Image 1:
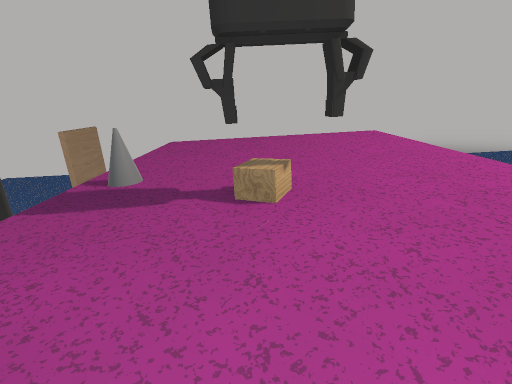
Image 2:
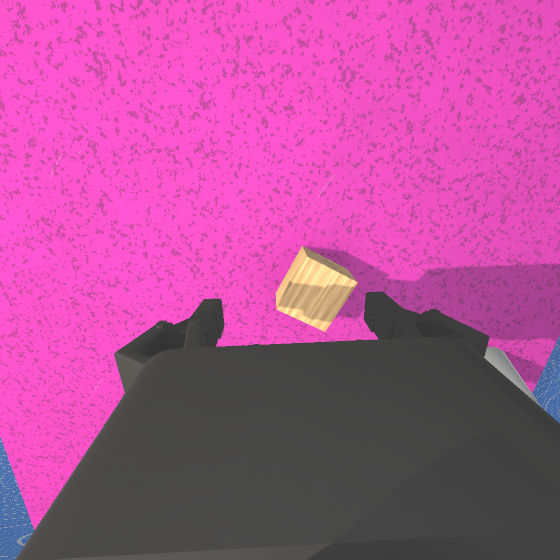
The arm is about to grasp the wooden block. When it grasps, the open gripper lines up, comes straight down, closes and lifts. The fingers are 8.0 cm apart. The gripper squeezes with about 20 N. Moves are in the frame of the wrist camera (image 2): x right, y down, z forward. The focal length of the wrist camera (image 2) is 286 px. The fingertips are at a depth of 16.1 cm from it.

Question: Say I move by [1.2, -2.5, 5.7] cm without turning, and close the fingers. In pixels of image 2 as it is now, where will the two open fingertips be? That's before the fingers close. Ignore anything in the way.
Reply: [253, 270] and [358, 266]

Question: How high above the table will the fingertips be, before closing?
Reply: 0.8 cm

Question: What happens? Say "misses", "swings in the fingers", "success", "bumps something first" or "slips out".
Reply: success
